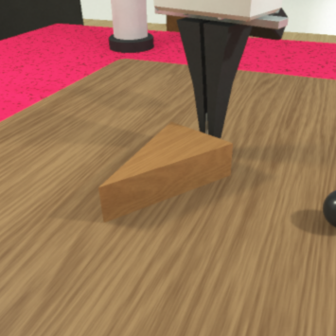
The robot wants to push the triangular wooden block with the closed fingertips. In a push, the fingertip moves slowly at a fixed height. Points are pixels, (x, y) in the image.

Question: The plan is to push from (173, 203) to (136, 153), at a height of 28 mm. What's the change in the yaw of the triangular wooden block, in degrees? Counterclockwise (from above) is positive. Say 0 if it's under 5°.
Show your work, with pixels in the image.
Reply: In the image, it goes mostly up.
The center of mass is at (172, 164). Projected to the push's height, it's at (171, 152).
The push's line passes left of the center of mass.
Pushing up, left of the center of mass, turns it clockwise.
Answer: -44
